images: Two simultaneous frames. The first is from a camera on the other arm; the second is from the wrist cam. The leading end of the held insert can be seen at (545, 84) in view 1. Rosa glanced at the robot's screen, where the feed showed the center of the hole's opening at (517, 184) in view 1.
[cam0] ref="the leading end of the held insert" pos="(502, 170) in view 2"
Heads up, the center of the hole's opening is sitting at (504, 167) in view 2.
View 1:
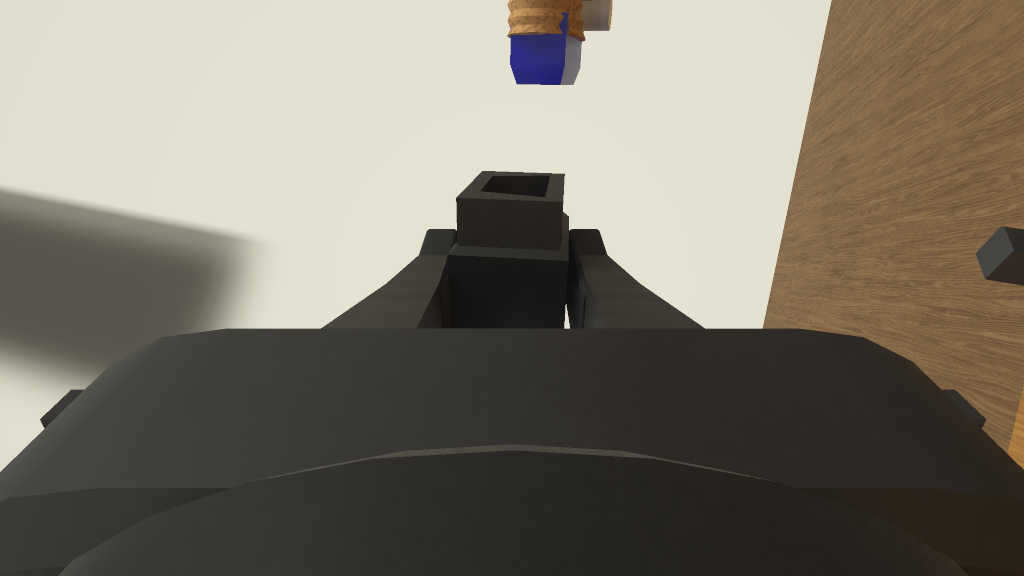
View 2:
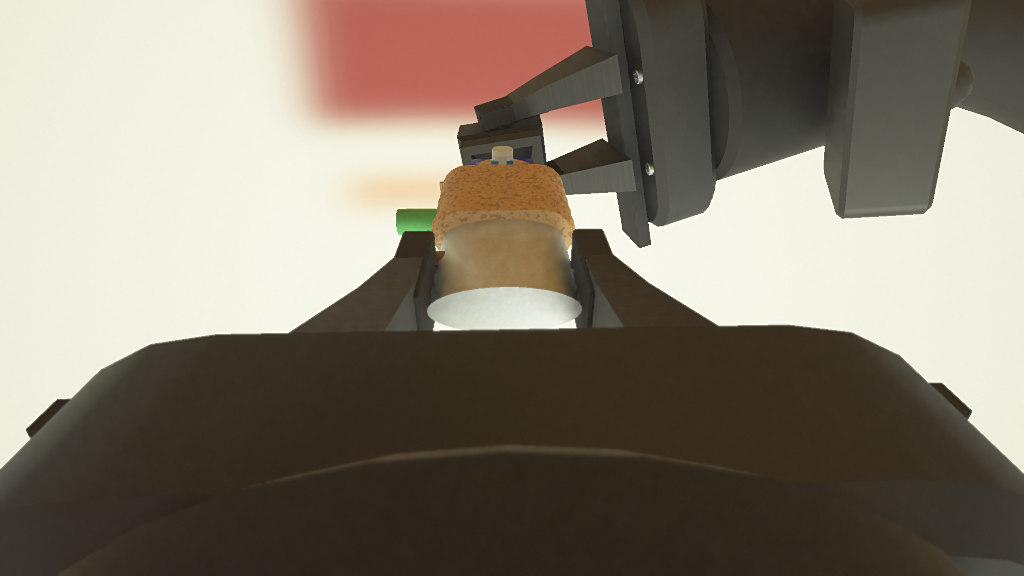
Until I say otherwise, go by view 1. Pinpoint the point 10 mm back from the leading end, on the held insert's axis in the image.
(548, 23)

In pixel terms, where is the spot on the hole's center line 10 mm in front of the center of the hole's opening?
(518, 131)

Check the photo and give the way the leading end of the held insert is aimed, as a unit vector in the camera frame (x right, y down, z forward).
[-0.02, 0.93, 0.37]

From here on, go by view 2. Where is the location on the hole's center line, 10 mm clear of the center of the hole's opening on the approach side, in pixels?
(504, 176)

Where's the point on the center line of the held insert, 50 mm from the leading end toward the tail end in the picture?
(503, 239)

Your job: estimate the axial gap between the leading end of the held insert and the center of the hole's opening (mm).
18.3 mm

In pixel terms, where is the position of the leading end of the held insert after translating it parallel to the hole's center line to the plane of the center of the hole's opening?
(502, 153)

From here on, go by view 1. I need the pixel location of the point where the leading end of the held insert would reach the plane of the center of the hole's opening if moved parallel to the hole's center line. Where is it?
(541, 185)

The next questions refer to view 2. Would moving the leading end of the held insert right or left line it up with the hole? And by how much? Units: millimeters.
Right, 0.6 mm

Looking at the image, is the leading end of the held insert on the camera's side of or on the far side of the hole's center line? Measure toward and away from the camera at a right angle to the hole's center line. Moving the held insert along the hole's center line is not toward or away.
Camera's side

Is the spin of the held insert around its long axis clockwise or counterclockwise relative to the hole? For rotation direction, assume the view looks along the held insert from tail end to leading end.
Clockwise

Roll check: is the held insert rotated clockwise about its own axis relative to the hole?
Yes

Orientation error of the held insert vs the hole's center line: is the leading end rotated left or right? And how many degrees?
Right, 0.1°
